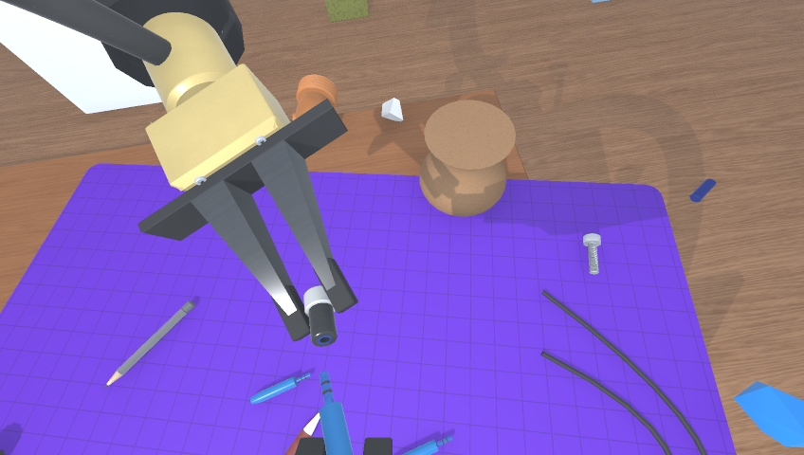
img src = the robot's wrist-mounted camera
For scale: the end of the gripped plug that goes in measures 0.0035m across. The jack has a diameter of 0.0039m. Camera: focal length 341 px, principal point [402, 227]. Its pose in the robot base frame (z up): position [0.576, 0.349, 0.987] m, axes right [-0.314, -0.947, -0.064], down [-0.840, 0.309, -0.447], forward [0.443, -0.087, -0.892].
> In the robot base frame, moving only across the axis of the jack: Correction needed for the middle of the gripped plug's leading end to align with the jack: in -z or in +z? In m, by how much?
+z, 0.0014 m

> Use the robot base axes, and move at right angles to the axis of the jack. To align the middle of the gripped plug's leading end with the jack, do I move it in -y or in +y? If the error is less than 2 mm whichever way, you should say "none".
-y

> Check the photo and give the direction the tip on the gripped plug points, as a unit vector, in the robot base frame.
[0.94, 0.08, -0.33]

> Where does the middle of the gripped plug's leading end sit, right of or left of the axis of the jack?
left

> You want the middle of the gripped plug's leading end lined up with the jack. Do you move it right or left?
right

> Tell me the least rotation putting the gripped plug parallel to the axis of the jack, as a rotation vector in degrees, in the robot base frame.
[-2, 0, -4]

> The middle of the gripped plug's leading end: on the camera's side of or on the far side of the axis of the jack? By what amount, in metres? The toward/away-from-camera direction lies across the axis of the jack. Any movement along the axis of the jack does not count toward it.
far side, 0.0020 m

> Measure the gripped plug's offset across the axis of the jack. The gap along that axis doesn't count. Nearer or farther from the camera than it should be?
farther

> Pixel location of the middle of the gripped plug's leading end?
[323, 372]

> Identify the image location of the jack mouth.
[324, 339]

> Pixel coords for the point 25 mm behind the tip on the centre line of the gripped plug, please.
[337, 440]

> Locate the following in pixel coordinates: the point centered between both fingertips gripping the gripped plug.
[346, 444]

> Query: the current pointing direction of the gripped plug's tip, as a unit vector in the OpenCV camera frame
[-0.35, -0.62, 0.71]

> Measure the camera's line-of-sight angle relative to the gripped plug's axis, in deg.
62°

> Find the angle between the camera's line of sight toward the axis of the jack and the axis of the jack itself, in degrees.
58°

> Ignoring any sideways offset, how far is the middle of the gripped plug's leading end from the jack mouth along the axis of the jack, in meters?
0.0129 m

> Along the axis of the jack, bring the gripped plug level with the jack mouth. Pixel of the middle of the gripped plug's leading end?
[320, 343]

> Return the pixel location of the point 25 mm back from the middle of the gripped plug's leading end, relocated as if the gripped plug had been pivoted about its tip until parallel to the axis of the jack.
[331, 442]
